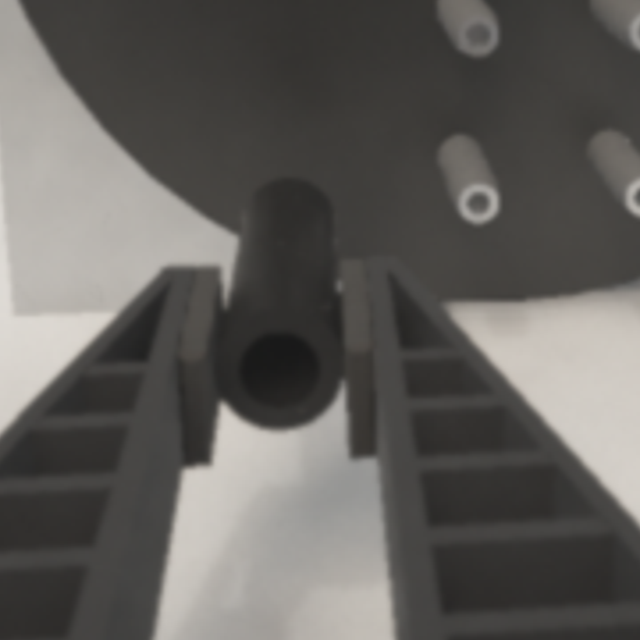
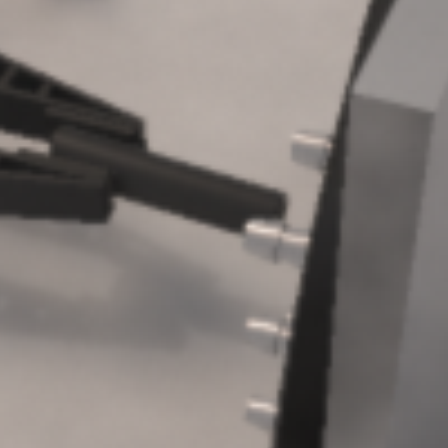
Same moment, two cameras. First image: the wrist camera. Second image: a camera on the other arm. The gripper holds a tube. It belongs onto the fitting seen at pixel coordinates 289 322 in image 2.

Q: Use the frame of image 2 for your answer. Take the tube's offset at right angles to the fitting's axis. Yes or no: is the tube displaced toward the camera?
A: No

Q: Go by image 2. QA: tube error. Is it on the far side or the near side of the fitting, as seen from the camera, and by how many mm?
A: Far side, 14.2 mm

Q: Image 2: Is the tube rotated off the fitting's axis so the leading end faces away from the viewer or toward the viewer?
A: away

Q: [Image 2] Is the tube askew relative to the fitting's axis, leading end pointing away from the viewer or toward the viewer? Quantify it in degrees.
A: 2° away

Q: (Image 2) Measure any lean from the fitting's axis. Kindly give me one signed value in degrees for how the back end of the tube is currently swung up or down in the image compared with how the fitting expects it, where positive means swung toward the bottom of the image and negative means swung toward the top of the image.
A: -2°

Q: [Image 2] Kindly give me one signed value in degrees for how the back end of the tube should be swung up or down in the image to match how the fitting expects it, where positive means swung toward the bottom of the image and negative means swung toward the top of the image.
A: +2°
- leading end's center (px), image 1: (289, 222)
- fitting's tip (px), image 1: (478, 203)
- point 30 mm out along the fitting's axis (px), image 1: (513, 290)
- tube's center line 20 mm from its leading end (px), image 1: (285, 273)
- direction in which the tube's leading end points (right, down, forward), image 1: [-0.09, -0.18, 0.98]
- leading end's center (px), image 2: (280, 219)
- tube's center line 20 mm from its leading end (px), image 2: (183, 189)
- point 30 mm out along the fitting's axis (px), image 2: (137, 280)
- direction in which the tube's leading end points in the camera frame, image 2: [0.94, 0.31, -0.12]
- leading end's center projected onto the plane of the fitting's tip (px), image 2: (329, 232)
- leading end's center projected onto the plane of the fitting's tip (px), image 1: (290, 197)

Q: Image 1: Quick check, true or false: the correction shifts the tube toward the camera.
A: False

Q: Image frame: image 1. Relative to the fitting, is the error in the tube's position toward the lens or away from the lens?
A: Toward the lens
